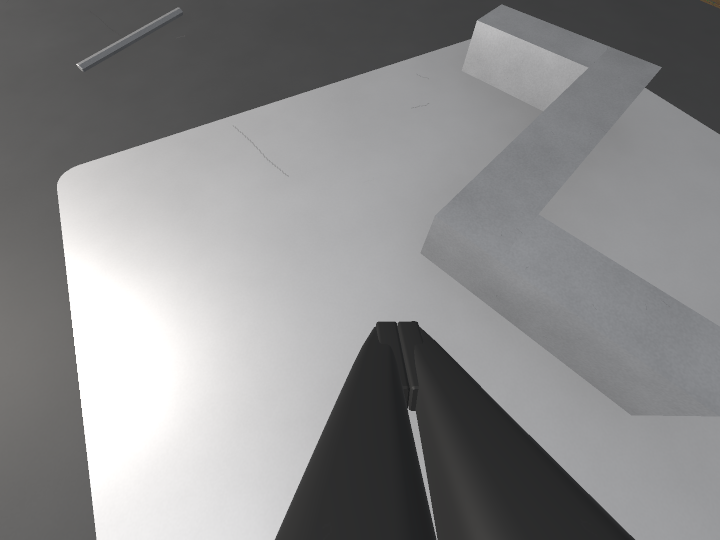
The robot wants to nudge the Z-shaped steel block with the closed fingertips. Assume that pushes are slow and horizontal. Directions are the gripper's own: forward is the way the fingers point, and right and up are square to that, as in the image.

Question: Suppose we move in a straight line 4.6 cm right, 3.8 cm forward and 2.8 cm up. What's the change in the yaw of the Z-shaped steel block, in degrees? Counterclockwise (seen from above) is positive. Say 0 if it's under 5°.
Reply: 0
